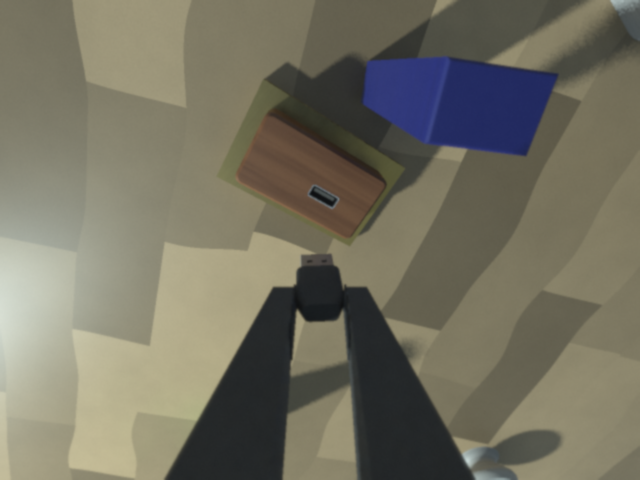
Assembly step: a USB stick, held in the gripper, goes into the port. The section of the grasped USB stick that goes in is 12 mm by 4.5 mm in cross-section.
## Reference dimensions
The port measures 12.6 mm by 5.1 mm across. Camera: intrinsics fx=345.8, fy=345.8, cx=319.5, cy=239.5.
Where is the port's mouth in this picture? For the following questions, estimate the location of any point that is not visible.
(323, 196)

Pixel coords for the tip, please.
(316, 258)

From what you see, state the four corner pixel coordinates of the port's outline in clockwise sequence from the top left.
(314, 184), (338, 198), (332, 208), (308, 194)

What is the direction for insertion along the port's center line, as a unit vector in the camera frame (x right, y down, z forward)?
[-0.05, -0.45, 0.89]

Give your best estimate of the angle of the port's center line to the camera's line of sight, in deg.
20 degrees

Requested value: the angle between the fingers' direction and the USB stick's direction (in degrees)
6 degrees

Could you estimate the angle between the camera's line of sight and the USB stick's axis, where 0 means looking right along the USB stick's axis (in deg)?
30 degrees

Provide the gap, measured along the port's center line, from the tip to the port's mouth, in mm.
27.5 mm

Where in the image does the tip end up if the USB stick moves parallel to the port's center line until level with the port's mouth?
(314, 228)

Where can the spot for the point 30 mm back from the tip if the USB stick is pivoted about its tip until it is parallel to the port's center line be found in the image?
(319, 307)

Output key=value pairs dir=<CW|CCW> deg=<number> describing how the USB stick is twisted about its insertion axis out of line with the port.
dir=CCW deg=31

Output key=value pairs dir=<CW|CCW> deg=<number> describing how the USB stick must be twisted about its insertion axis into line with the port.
dir=CW deg=31

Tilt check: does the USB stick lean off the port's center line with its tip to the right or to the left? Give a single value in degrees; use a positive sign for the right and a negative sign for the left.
-1

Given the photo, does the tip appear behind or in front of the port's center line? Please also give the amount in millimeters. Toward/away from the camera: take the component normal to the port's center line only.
behind, 14.7 mm

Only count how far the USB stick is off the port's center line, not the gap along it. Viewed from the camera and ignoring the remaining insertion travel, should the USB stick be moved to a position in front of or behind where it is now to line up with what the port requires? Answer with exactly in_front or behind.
in_front

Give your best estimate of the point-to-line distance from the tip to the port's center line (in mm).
15.8 mm
